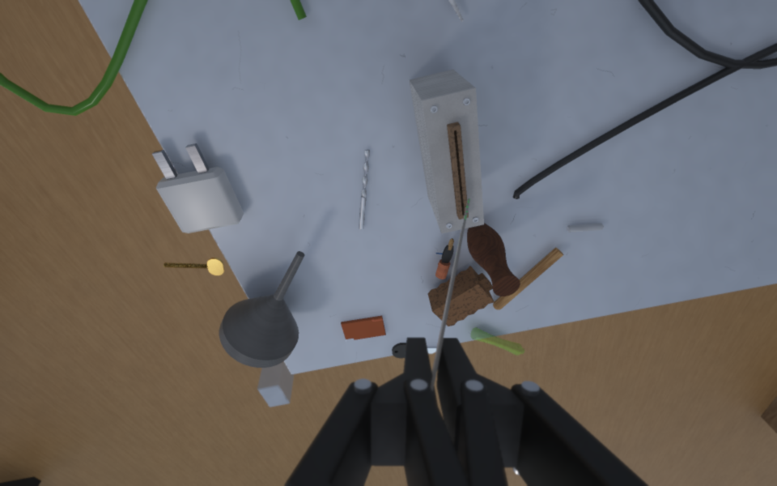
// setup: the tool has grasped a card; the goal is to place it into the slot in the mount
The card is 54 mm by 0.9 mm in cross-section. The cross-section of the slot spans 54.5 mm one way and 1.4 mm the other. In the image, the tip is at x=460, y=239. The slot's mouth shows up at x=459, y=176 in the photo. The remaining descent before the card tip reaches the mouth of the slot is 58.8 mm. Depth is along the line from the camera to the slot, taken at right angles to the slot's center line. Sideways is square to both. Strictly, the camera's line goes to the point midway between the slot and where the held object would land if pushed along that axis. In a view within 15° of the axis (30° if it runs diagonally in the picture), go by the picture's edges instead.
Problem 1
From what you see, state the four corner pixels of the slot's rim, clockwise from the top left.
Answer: x=454, y=132, x=456, y=131, x=464, y=214, x=462, y=214
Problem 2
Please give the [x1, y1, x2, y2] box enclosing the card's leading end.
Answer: [452, 200, 469, 269]
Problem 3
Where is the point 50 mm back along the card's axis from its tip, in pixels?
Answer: x=439, y=345
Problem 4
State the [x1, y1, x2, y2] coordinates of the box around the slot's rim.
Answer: [454, 131, 464, 214]
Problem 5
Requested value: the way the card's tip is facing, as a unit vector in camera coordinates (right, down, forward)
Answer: [0.26, -0.79, 0.55]
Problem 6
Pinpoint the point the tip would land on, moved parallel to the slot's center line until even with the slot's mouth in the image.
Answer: x=435, y=181
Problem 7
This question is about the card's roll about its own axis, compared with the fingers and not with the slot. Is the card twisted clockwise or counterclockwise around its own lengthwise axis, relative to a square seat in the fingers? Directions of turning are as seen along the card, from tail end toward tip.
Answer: Counterclockwise
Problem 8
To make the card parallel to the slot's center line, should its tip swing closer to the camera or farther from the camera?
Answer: Farther
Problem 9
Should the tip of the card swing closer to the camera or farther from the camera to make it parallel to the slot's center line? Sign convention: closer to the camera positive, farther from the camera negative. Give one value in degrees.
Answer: -8
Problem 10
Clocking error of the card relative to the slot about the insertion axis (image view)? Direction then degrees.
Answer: CW 12 deg
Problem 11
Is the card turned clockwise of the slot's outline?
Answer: Yes.
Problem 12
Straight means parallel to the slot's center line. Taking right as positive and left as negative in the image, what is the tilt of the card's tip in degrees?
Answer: 27°
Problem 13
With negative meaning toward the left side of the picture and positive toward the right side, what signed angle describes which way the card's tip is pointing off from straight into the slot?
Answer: +27°
